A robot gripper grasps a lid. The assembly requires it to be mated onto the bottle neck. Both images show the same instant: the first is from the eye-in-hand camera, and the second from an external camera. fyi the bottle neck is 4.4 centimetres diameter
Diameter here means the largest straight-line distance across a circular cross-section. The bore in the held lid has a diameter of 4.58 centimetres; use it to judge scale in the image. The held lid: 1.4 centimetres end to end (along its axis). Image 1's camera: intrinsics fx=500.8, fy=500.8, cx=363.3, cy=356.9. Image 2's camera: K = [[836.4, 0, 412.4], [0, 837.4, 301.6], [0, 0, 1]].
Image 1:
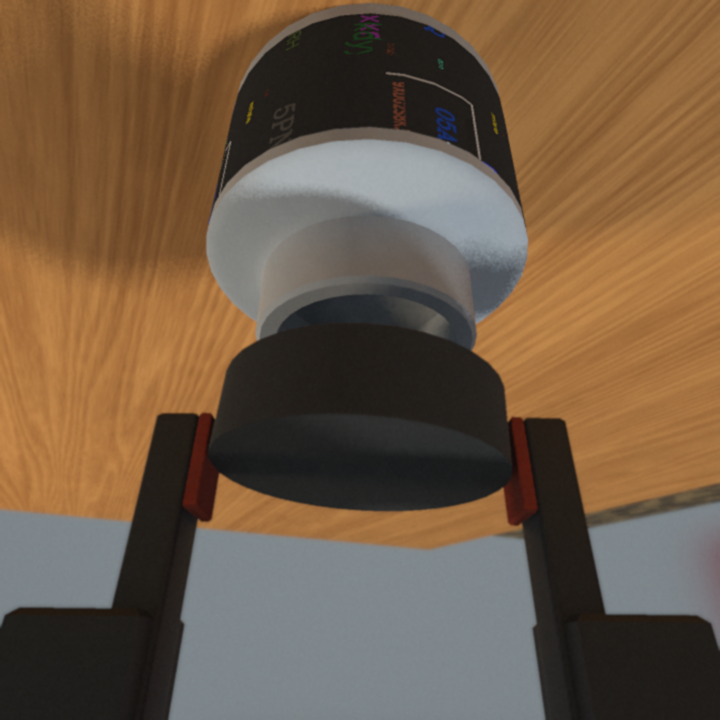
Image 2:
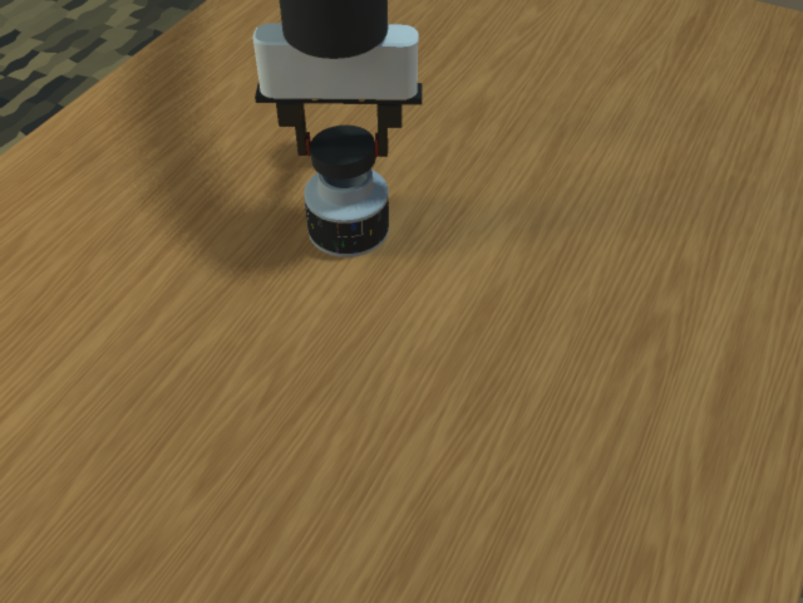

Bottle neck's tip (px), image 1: x=365, y=347
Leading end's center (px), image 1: x=364, y=399
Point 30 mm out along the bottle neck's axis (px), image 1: x=364, y=498
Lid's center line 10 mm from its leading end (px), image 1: x=360, y=450
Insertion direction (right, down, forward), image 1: [0.01, -0.87, 0.49]
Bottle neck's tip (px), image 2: x=345, y=173
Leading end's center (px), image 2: x=344, y=159
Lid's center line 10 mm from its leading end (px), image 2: x=342, y=148
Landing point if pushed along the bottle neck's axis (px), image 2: x=344, y=171
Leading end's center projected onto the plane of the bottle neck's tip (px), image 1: x=364, y=341
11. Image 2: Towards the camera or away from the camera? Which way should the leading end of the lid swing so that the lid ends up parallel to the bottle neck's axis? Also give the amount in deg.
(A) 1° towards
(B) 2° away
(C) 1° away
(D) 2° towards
B
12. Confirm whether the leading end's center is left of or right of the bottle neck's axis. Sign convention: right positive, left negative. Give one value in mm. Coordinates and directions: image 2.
0.0
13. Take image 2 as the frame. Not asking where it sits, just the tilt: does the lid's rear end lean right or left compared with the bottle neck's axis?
Left
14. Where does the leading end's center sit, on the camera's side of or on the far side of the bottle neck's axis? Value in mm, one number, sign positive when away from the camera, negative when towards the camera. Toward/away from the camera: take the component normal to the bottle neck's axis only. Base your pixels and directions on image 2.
2.3
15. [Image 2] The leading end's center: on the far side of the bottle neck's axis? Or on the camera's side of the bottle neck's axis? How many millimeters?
2.3 mm to the far side
